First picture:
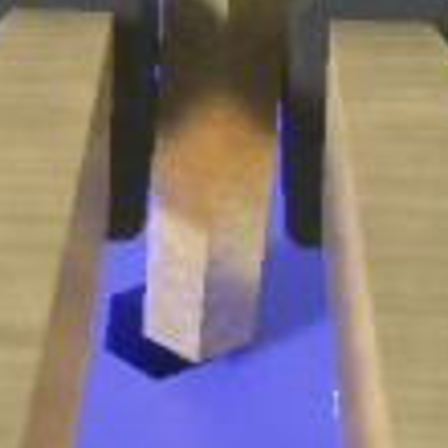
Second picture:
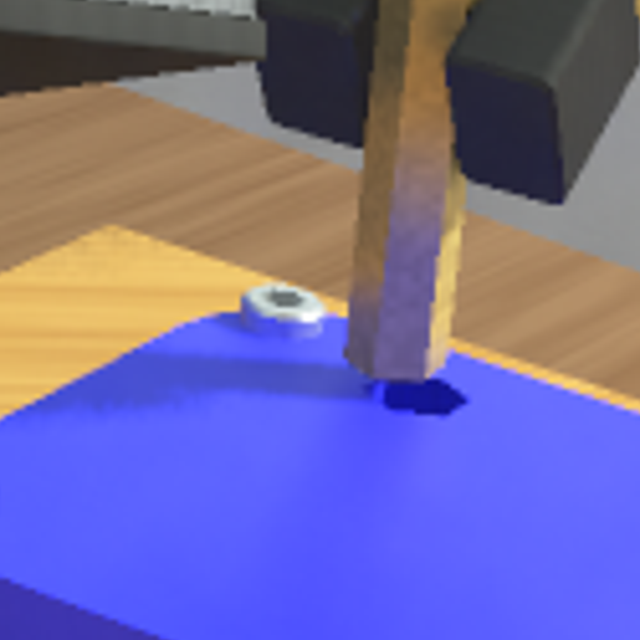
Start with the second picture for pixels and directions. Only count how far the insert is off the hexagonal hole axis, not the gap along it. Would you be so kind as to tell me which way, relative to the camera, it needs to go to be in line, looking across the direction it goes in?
Toward the camera
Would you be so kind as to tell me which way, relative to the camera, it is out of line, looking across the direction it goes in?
Away from the camera
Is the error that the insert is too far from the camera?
Yes
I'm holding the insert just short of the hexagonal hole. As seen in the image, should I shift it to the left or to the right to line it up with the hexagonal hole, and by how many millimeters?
To the right, 2.1 mm
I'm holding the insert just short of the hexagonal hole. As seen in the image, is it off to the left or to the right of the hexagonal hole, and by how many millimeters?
To the left, 2.1 mm
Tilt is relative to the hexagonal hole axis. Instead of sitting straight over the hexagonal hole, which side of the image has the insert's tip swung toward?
Right
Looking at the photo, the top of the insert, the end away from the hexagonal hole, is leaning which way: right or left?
left
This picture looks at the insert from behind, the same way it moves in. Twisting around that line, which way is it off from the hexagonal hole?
Counterclockwise.
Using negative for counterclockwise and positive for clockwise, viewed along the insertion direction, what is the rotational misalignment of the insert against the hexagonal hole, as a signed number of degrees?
-3°
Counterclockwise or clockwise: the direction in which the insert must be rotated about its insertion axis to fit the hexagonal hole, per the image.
clockwise
